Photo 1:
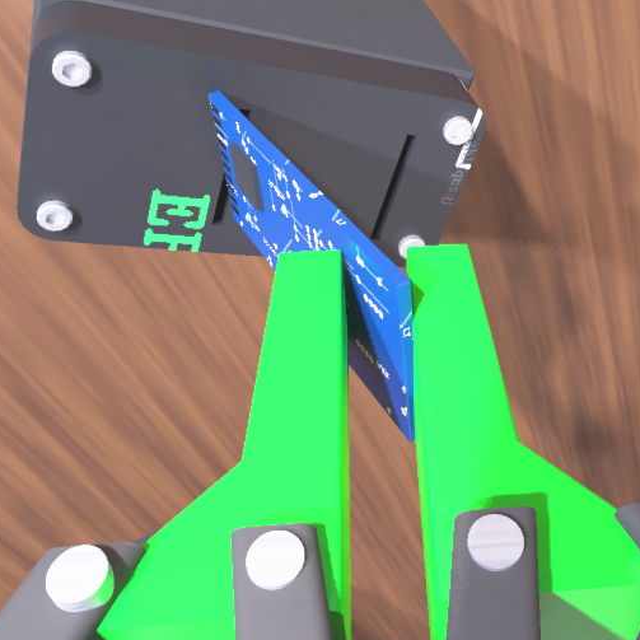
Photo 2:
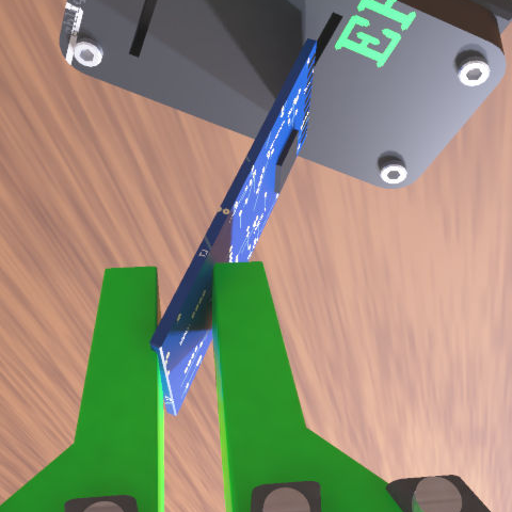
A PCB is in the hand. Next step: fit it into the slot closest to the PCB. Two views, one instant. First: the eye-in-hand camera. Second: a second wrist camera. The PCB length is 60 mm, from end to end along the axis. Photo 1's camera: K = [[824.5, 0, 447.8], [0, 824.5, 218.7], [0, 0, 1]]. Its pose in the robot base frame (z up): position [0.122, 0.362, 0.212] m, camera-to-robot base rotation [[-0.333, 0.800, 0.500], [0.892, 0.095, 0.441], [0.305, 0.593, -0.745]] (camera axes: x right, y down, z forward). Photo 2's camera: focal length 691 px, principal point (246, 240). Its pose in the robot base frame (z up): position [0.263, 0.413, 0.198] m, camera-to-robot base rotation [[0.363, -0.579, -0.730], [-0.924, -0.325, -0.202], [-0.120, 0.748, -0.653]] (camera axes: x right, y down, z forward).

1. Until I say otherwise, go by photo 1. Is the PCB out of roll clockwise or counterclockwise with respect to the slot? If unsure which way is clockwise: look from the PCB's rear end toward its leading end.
Counterclockwise
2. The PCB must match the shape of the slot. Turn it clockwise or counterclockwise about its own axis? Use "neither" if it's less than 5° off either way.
Clockwise
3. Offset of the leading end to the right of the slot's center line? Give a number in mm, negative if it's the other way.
-0.3
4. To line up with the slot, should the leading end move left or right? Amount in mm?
Right, 0.3 mm
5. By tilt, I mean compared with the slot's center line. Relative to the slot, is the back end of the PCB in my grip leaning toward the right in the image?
Yes
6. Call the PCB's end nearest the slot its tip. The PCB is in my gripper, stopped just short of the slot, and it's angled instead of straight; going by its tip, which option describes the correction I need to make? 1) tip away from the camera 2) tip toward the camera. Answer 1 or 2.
2
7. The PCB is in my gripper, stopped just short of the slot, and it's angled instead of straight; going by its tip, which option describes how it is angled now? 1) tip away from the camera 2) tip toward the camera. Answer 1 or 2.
1
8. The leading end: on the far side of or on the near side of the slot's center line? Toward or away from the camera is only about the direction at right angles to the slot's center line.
Near side
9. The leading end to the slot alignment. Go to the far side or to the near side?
Far side
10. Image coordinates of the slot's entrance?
(230, 169)
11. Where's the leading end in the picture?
(226, 156)
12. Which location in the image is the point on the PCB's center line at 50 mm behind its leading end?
(369, 320)
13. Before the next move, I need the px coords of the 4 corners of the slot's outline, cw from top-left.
(239, 108), (251, 110), (222, 225), (211, 224)
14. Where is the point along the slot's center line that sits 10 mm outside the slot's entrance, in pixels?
(237, 204)
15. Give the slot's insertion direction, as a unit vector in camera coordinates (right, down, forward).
[-0.31, -0.59, 0.75]
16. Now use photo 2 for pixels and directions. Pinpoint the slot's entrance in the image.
(308, 67)
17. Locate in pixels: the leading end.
(307, 90)
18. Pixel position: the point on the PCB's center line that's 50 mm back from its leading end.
(193, 322)
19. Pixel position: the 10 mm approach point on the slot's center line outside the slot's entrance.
(304, 102)
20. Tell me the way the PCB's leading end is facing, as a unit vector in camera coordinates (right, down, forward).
[0.36, -0.77, 0.53]
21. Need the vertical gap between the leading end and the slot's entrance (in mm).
1.5 mm
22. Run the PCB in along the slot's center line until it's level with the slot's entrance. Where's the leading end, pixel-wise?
(307, 84)
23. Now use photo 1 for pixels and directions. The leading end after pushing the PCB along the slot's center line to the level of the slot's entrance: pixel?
(225, 151)
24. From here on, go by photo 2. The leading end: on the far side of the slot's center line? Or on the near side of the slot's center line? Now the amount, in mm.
Far side, 3.6 mm
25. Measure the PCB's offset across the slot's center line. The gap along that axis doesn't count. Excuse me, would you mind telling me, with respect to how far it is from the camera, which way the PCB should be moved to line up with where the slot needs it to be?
Nearer the camera
